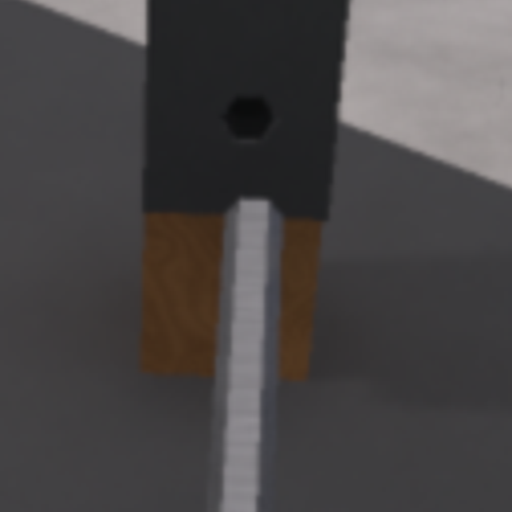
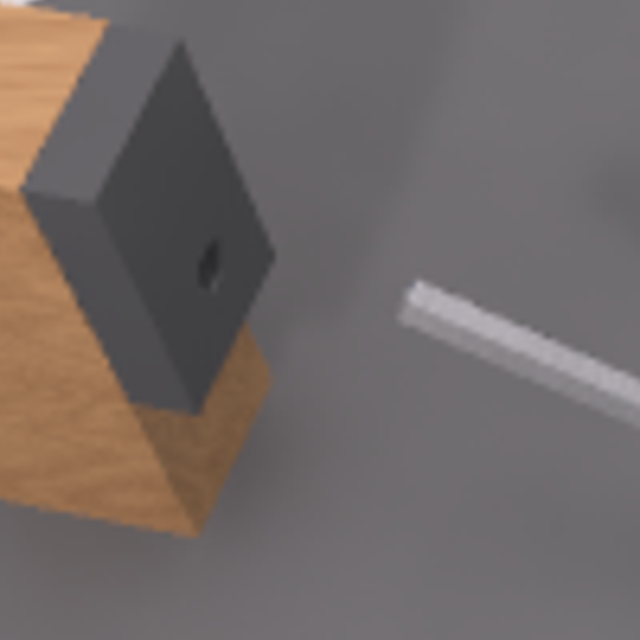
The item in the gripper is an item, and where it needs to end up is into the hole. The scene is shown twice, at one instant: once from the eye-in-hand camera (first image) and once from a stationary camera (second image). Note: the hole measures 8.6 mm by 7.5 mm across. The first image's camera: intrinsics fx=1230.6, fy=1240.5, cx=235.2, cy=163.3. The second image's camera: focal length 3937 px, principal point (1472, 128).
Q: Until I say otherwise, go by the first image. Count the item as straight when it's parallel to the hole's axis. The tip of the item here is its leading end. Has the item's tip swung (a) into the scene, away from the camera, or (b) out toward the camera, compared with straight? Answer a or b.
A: b
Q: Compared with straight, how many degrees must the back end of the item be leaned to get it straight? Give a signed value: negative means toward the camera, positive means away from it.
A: -25.4°
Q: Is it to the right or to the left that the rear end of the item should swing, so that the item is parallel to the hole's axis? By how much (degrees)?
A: Right, 3.4 degrees
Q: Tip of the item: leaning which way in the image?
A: Right
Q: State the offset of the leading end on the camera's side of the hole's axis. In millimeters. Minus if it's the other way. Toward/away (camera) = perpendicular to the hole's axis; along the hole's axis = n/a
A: 0.5
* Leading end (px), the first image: (254, 212)
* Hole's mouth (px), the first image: (248, 119)
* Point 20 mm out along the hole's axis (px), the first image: (250, 176)
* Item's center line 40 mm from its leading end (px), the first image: (241, 486)
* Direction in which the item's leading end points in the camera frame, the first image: [0.05, -0.79, 0.62]
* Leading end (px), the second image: (404, 297)
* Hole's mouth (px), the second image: (212, 266)
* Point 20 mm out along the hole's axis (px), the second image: (331, 288)
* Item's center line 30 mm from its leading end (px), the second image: (582, 377)
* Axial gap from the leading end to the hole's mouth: 32.0 mm
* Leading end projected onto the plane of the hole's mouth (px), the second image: (212, 262)
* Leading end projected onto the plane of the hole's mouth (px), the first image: (251, 116)
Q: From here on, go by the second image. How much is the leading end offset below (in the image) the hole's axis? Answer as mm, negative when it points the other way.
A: -0.6
